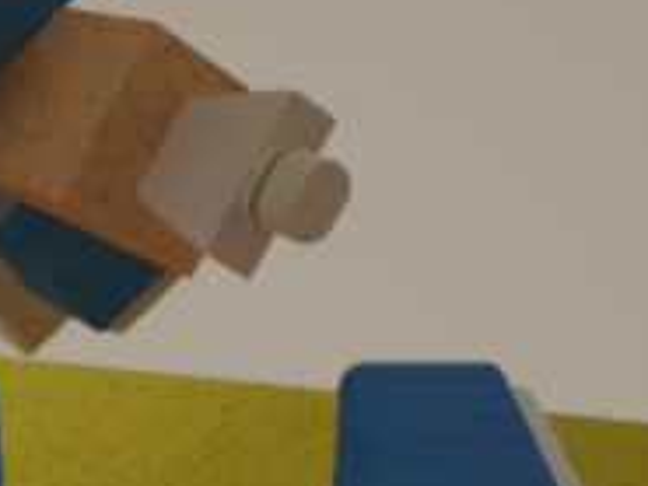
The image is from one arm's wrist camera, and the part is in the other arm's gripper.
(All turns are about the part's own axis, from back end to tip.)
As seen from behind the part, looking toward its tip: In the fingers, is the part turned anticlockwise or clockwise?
Clockwise
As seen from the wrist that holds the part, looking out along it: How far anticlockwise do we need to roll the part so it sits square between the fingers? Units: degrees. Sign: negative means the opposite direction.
+20
